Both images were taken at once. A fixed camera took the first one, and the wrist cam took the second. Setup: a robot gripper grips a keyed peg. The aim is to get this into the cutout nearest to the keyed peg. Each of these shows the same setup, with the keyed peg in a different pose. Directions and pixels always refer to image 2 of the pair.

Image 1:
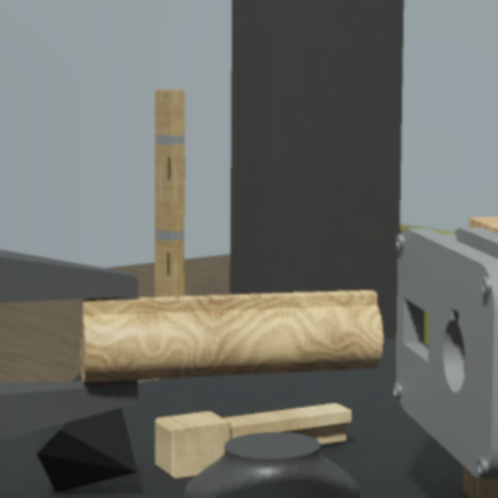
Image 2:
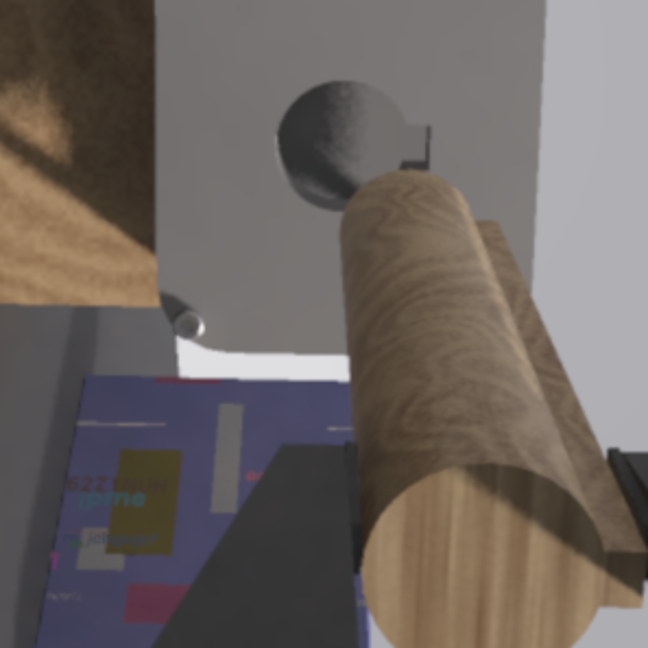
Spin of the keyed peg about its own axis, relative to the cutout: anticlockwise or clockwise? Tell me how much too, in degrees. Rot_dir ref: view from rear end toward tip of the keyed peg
clockwise, 1.0 deg
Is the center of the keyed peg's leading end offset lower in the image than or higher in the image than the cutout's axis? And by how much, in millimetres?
lower, 6.8 mm
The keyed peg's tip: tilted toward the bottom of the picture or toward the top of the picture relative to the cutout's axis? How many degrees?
up, 1.6 deg
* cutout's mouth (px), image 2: [343, 146]
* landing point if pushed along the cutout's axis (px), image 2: [395, 185]

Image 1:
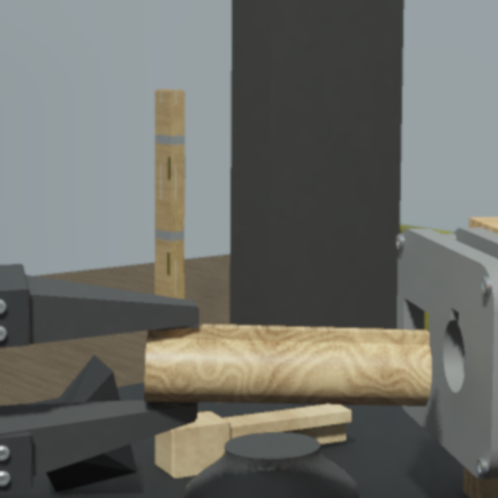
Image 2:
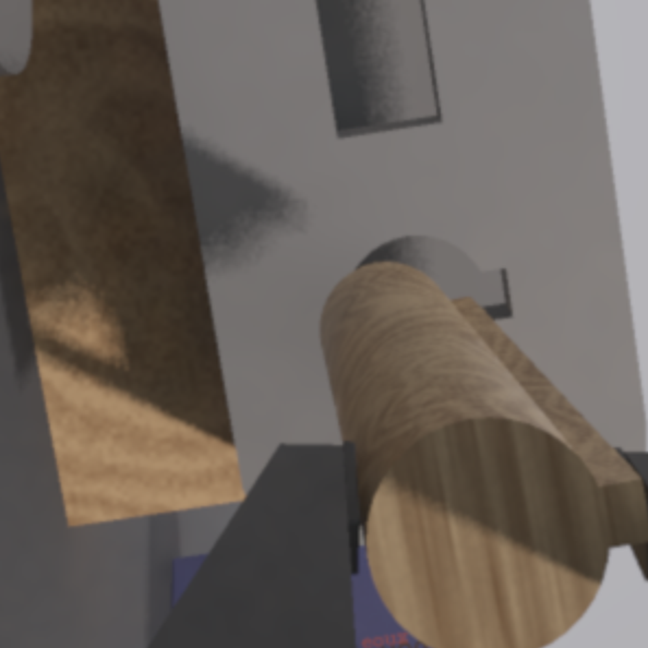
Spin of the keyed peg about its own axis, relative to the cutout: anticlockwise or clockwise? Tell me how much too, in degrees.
anticlockwise, 1.0 deg
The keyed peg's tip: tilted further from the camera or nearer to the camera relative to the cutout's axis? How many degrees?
further, 5.8 deg
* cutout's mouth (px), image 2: [416, 306]
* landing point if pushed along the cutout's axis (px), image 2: [382, 311]

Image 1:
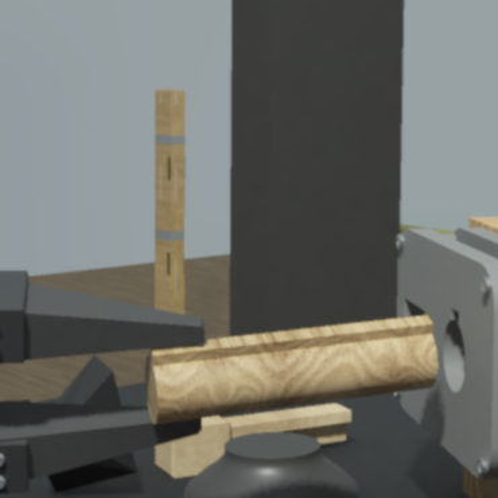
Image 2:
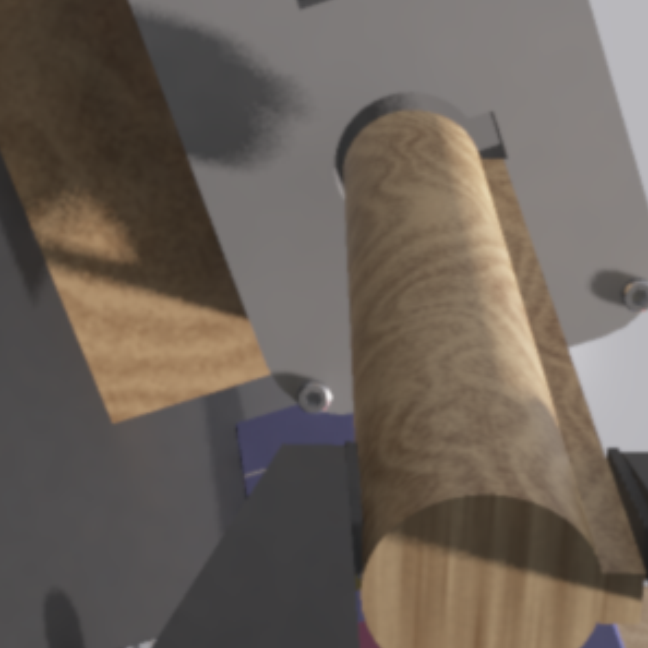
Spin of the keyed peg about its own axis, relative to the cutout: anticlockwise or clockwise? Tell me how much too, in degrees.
clockwise, 19.6 deg
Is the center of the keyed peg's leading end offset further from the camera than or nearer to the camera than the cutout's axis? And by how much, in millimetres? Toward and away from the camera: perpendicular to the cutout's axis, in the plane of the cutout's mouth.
nearer, 1.4 mm
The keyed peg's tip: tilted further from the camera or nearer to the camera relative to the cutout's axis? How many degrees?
nearer, 5.0 deg
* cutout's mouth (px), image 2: [409, 164]
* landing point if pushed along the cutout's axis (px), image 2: [406, 155]

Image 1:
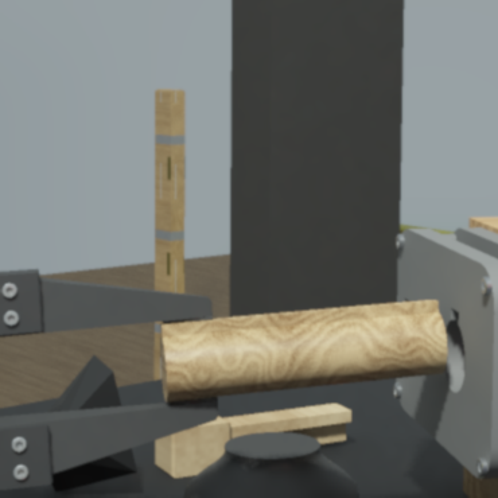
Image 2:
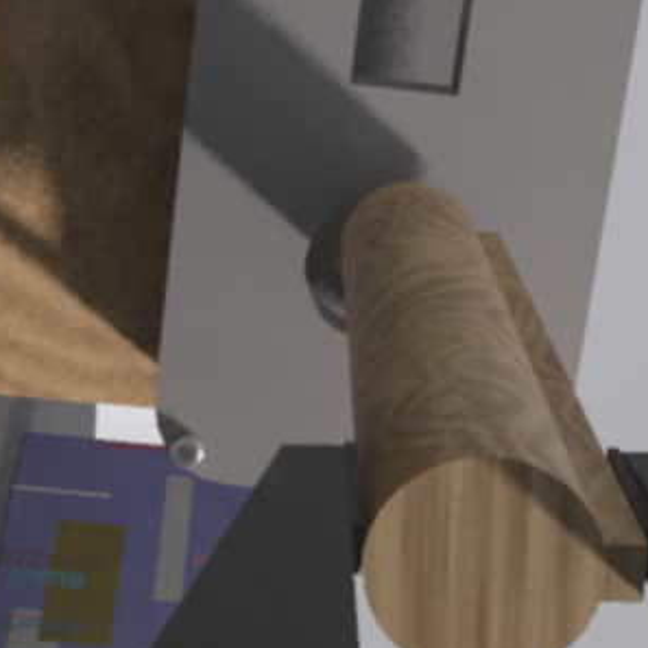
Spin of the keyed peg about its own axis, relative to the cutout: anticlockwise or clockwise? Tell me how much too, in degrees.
anticlockwise, 6.0 deg
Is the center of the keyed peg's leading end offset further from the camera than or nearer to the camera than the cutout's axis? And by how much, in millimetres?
nearer, 3.4 mm
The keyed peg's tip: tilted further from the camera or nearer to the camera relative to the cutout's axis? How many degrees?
further, 1.9 deg
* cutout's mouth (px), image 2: [379, 270]
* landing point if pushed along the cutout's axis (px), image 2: [406, 239]
